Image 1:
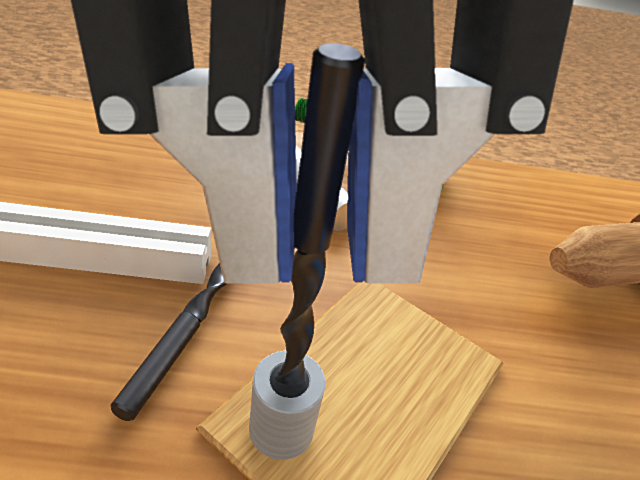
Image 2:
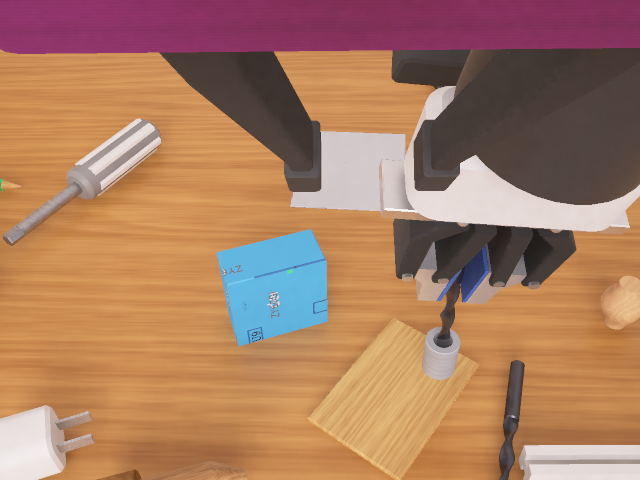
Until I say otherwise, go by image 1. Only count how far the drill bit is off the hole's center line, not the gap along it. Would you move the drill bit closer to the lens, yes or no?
No
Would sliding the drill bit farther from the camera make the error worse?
No
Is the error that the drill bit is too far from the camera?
No
